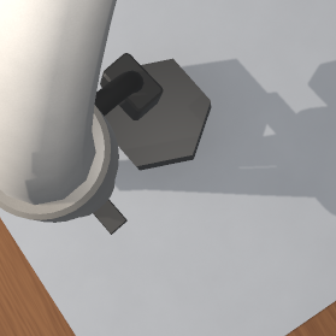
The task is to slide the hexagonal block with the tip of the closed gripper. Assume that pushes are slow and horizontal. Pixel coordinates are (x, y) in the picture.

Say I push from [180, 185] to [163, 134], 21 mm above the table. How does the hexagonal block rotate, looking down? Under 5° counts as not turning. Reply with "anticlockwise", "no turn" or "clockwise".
no turn
